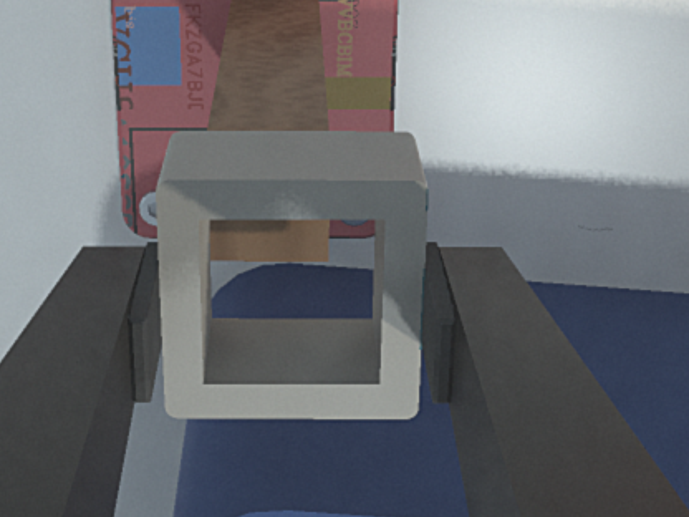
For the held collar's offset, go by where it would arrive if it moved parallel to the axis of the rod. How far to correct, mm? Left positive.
2.4 mm
